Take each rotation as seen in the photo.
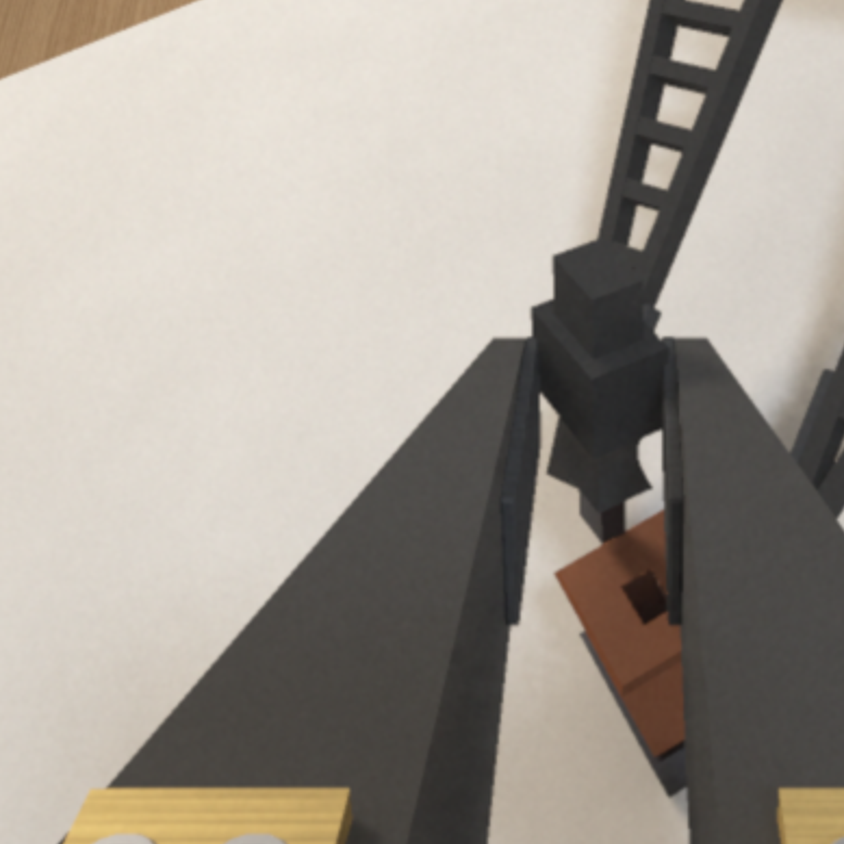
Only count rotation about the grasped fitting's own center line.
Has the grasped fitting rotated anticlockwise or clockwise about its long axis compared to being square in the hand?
anticlockwise
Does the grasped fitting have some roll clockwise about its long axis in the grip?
no
